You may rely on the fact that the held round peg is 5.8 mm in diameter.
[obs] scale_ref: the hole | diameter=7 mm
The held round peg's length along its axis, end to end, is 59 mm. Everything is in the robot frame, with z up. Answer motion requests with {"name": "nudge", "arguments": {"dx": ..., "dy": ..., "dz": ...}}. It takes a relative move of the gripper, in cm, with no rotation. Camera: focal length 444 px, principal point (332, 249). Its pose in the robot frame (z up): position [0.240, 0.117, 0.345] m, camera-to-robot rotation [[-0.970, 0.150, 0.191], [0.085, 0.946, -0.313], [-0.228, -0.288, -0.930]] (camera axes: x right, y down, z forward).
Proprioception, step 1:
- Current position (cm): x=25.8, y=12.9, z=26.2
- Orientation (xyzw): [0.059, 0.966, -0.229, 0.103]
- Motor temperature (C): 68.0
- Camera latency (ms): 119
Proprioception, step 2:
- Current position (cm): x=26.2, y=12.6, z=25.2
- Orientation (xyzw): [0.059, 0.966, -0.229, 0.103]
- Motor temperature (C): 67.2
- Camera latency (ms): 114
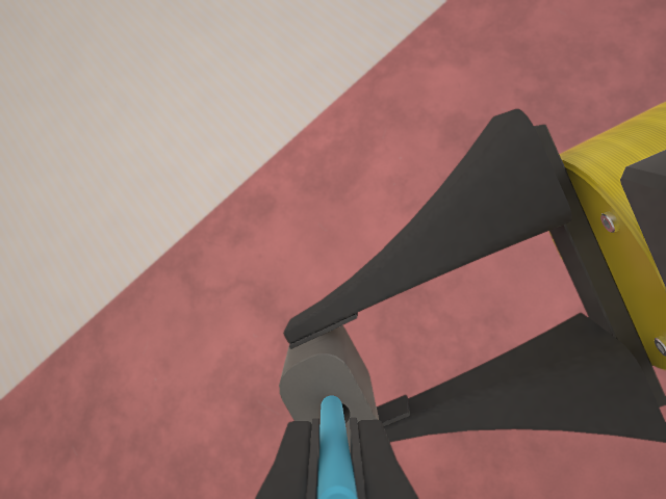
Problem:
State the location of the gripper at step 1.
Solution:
x=25.8, y=12.9, z=26.2
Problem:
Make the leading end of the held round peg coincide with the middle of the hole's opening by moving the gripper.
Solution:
{"name": "nudge", "arguments": {"dx": -0.1, "dy": 0.2, "dz": -0.2}}
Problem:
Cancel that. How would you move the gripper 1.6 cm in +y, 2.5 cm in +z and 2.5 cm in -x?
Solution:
{"name": "nudge", "arguments": {"dx": -2.5, "dy": 1.6, "dz": 2.5}}
